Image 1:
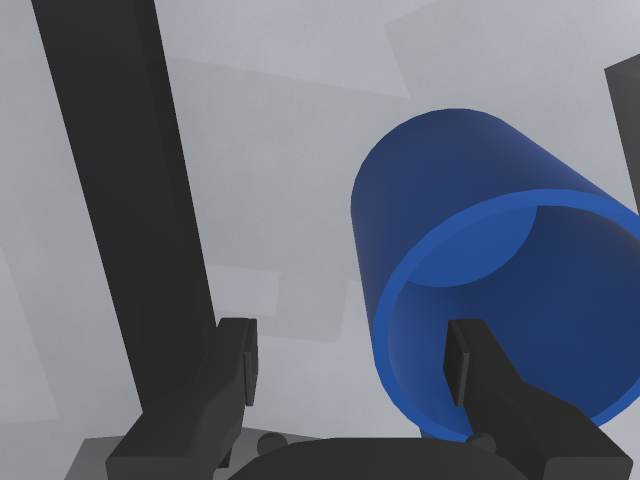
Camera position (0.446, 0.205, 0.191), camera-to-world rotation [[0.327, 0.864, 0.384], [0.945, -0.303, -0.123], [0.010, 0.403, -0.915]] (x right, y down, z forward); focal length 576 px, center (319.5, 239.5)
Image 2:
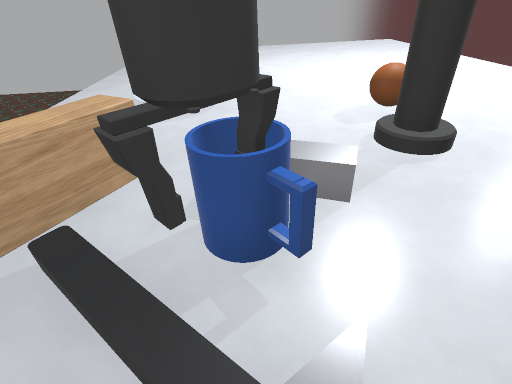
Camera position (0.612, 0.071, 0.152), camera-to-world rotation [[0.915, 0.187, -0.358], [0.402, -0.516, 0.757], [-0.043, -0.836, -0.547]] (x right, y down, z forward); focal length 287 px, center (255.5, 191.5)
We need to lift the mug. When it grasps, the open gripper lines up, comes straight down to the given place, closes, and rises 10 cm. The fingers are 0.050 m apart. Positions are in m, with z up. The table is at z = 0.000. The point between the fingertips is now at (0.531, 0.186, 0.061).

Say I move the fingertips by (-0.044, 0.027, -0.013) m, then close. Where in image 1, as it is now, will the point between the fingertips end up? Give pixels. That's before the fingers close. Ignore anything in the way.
(398, 144)

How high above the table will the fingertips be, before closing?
0.048 m

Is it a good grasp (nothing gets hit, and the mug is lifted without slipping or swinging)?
No.

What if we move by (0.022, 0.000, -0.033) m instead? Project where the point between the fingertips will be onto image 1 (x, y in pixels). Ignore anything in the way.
(365, 340)

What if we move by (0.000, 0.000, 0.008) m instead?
(353, 361)

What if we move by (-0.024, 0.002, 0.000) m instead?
(329, 264)

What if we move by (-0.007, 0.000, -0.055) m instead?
(336, 238)
